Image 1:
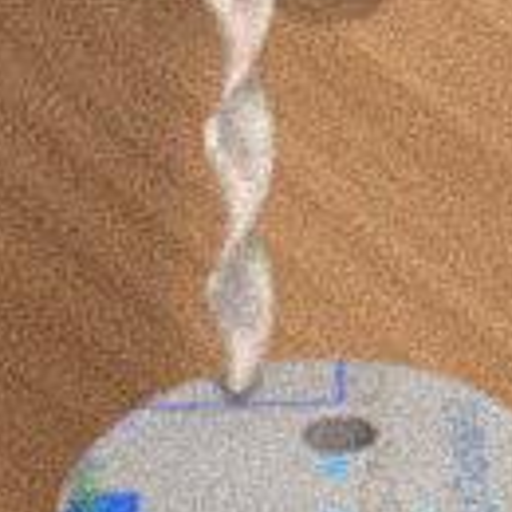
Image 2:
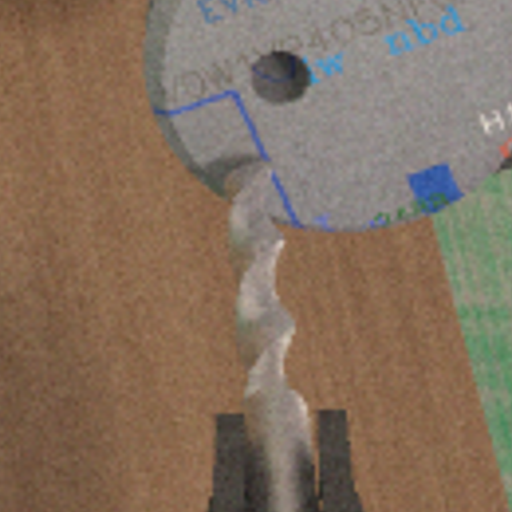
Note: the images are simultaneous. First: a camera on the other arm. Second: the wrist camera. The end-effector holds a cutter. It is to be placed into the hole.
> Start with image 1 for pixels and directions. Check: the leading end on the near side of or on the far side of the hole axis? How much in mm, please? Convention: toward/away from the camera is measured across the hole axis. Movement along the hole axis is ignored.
Far side, 6.4 mm
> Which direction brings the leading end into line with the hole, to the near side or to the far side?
Near side
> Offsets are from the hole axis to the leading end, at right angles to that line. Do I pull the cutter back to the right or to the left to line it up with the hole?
right
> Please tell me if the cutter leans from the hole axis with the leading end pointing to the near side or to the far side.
Far side
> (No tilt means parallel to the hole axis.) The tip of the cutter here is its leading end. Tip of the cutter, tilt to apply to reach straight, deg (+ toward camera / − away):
4°
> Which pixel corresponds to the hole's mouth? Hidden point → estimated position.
(339,432)
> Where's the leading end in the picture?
(238,372)
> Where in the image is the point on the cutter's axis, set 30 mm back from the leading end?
(237,25)
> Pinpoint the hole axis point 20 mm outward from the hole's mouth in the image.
(332,191)
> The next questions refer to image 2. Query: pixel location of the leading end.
(249,175)
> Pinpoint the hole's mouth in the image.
(279,78)
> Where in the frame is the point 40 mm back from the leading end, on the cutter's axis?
(276,434)
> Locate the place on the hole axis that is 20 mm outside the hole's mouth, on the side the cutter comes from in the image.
(283,200)
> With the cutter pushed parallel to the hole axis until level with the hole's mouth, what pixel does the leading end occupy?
(249,164)
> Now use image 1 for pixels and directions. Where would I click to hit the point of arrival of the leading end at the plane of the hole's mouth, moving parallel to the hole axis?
(239,393)
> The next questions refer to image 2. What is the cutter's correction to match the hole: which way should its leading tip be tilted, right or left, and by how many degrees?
Right, 3 degrees
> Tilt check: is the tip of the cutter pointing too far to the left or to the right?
left
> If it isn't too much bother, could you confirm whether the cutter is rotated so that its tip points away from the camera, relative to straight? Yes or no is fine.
Yes
